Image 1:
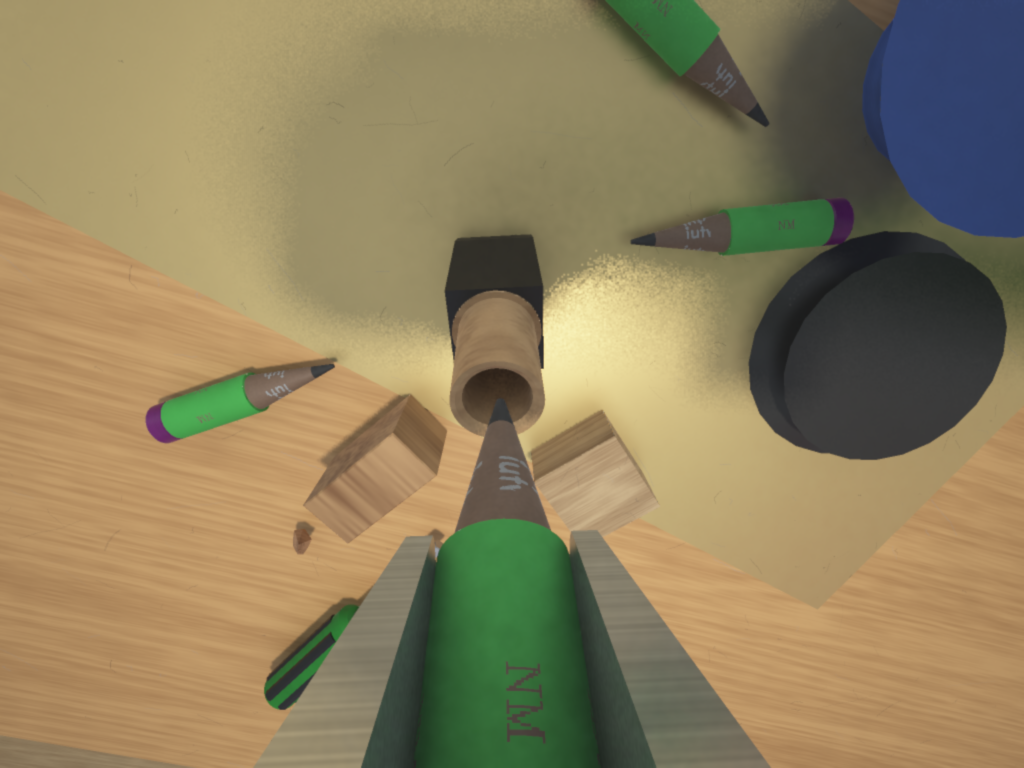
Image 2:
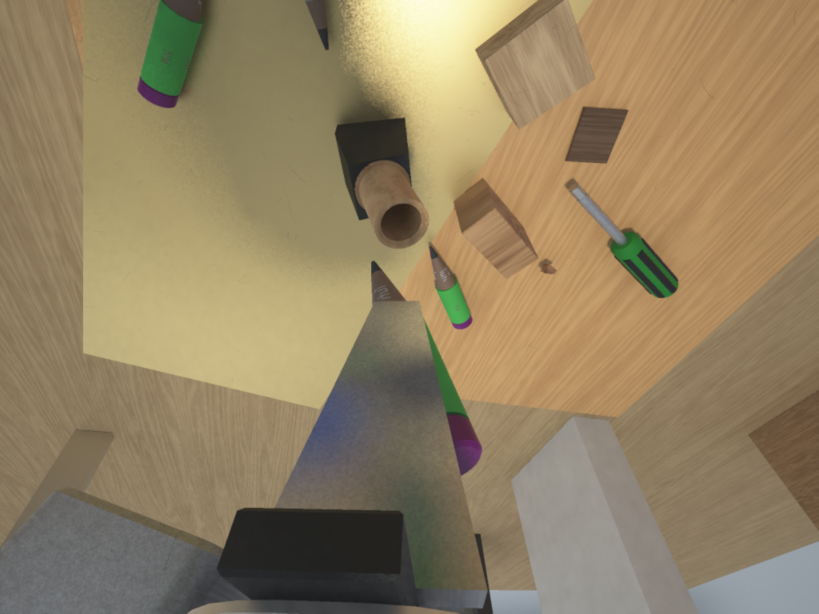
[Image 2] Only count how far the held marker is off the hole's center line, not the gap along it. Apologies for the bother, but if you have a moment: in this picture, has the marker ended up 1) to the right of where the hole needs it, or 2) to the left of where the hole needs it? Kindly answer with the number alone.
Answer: 2
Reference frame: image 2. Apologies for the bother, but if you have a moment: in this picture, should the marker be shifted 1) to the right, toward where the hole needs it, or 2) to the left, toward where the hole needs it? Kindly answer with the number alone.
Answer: 1
